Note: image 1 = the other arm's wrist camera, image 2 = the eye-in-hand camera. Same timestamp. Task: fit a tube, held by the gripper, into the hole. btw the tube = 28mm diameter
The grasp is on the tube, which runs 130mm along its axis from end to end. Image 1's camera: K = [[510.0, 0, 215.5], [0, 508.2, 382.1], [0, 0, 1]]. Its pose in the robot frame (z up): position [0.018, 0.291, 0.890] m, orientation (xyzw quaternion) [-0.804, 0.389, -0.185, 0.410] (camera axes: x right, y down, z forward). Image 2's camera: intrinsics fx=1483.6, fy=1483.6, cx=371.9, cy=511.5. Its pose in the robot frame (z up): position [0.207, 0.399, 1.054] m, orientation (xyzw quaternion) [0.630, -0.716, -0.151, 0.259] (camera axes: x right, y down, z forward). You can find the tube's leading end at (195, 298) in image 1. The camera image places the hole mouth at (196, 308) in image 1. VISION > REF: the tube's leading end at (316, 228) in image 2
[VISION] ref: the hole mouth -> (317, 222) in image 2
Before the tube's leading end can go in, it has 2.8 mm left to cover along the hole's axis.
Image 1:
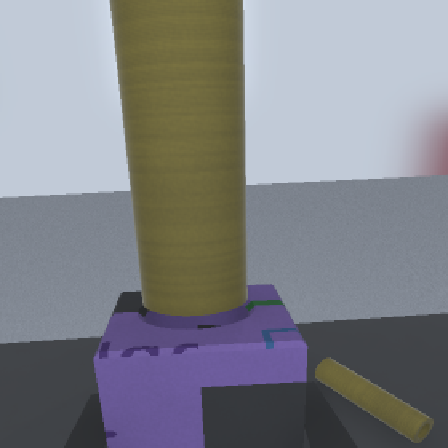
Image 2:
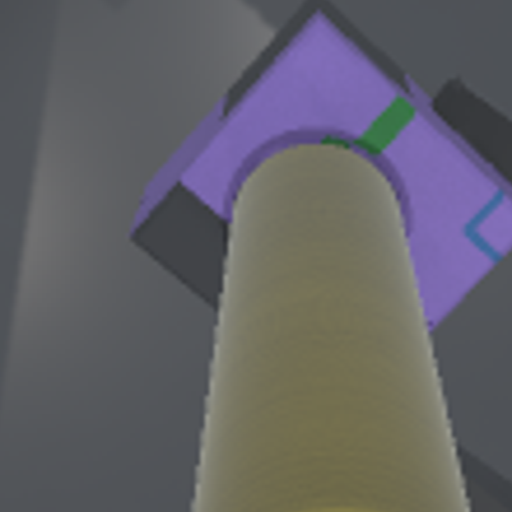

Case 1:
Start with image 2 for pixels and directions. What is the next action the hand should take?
It's lined up and straight, so guide it straight in.
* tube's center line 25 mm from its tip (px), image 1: (189, 200)
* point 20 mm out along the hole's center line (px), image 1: (191, 232)
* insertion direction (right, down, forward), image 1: [0.04, 0.89, 0.44]
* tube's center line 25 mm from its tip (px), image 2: (319, 275)
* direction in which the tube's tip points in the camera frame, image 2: [-0.05, -0.45, 0.89]
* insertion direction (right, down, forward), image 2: [-0.05, -0.45, 0.89]
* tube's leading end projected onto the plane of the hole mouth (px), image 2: (316, 223)
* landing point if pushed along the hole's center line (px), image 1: (196, 308)
